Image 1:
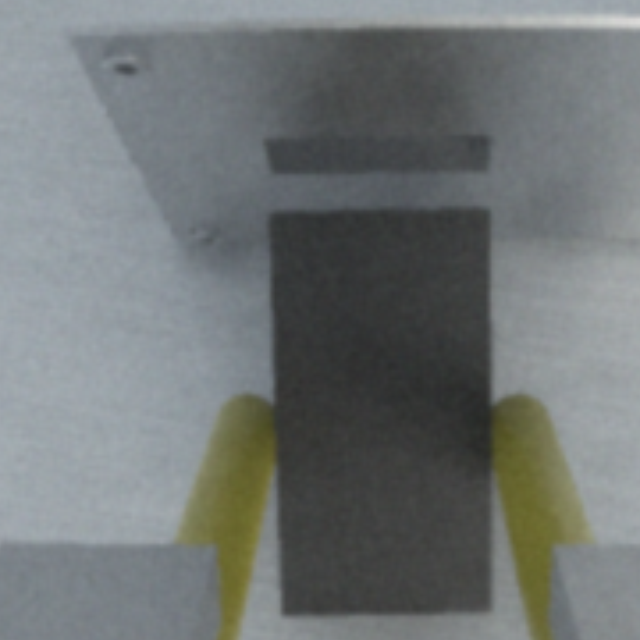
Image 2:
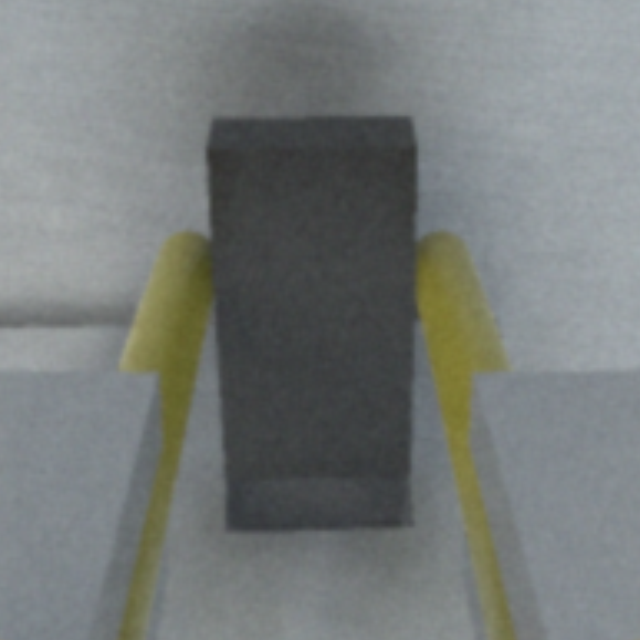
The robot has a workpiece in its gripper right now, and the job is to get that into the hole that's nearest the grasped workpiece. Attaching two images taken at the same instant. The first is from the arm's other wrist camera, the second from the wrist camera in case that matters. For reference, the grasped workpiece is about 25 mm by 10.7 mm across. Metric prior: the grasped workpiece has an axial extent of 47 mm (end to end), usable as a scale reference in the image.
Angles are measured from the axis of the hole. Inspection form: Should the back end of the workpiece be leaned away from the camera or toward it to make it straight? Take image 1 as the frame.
The back end should be leaned 21° toward the camera.
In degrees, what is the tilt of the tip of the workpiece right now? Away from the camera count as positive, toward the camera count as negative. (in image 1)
-21°
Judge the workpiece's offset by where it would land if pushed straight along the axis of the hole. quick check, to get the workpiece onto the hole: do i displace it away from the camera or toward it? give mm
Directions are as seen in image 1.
toward the camera, 3.0 mm
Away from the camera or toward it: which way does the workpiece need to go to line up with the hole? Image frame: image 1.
toward
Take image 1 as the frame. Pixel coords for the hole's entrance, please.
(378, 155)
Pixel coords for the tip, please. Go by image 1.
(379, 209)
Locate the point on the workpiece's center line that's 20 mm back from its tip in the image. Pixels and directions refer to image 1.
(382, 379)
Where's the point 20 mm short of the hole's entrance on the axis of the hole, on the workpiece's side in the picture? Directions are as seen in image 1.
(378, 322)
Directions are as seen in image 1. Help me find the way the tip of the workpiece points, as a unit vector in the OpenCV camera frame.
[-0.02, -0.99, -0.14]
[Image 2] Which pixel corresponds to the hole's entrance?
(318, 495)
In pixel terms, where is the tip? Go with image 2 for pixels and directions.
(317, 455)
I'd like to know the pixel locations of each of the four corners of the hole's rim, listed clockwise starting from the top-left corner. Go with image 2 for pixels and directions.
(226, 463), (407, 458), (414, 527), (225, 532)
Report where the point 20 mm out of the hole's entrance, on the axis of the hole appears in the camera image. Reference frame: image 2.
(319, 412)
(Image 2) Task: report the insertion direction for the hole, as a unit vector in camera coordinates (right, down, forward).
[0.00, 0.71, 0.71]
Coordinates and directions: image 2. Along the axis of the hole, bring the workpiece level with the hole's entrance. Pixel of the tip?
(317, 477)
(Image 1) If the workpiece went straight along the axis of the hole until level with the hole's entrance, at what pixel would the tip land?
(379, 164)
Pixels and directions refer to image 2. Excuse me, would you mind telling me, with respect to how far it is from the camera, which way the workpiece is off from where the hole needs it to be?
Too far from the camera
